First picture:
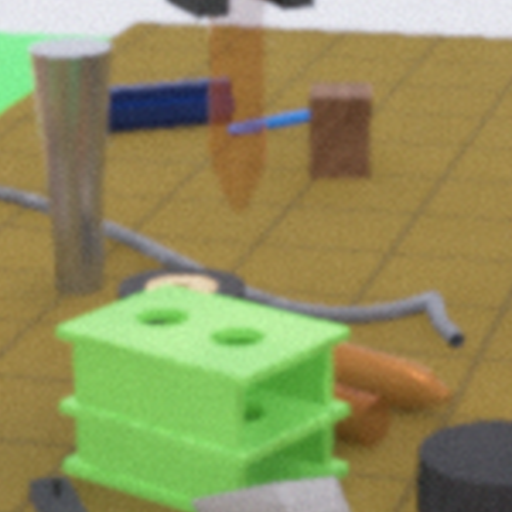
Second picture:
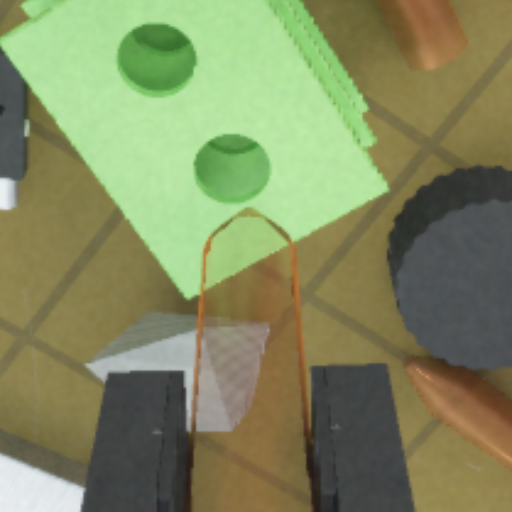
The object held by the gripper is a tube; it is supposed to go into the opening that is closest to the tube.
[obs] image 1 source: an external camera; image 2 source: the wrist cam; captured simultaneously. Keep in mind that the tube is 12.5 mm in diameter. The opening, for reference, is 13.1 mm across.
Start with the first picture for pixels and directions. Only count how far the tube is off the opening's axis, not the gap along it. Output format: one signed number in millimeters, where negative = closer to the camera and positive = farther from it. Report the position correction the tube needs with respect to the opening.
-7.3

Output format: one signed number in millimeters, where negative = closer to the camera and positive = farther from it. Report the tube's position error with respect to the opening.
7.3

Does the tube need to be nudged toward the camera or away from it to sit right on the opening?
Toward it
